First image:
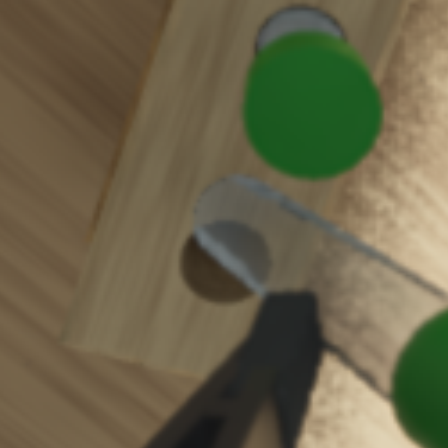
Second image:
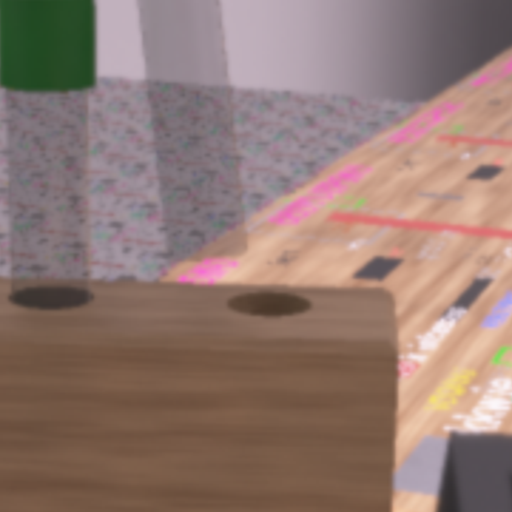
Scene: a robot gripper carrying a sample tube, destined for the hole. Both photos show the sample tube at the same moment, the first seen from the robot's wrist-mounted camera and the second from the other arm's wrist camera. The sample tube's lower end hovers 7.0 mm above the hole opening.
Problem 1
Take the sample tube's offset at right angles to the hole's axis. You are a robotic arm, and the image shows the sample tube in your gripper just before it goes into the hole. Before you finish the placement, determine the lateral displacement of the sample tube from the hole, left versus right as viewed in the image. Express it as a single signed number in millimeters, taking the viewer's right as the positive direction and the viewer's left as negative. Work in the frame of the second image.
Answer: -9 mm
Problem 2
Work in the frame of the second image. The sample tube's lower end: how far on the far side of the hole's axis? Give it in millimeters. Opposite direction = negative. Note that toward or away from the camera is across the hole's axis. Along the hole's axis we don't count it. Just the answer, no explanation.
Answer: -1
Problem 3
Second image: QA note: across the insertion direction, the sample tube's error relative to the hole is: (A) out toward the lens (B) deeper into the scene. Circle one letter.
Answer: A
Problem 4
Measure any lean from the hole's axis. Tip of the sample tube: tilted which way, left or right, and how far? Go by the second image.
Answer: 8° to the right
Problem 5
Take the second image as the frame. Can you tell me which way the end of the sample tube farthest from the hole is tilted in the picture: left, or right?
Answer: Left
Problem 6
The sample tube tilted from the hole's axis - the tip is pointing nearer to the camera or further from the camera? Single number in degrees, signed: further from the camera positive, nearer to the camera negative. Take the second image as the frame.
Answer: -17
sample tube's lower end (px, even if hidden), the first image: [235, 216]
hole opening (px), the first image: [225, 262]
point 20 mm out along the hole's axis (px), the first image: [220, 312]
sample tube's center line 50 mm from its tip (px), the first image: [383, 321]
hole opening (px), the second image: [269, 304]
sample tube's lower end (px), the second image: [208, 259]
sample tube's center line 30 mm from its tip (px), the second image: [184, 54]
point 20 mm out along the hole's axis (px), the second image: [272, 171]
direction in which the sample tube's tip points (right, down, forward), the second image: [0.12, 0.99, 0.05]
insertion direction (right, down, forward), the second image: [-0.01, 0.94, 0.34]
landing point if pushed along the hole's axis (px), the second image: [208, 305]
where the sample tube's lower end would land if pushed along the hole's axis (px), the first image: [236, 202]
